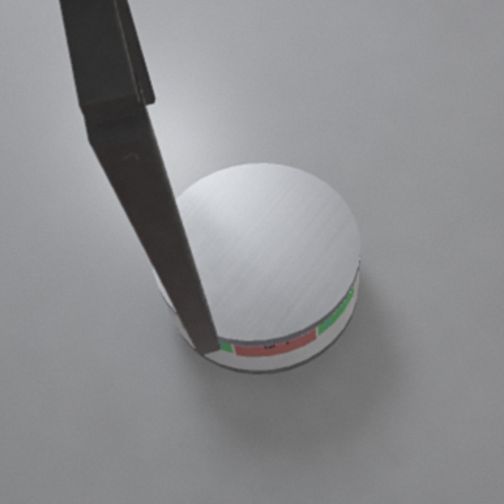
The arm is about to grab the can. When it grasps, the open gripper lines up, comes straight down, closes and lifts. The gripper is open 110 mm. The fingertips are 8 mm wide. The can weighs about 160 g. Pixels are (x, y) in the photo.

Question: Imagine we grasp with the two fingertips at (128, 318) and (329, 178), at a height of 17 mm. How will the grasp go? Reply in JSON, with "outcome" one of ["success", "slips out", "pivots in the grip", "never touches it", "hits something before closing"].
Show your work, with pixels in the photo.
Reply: Way in: clear.
The fingers overlap it by 18 mm from their tips.
Width at the pads: 79 mm
Once gripped, the pads press on it about 20° from head-on.
Weight: about 160 g
Center of mass: (260, 266), 16 mm horizontally from the middle of where it's gripped
The pads can hold that.
Answer: {"outcome": "success"}
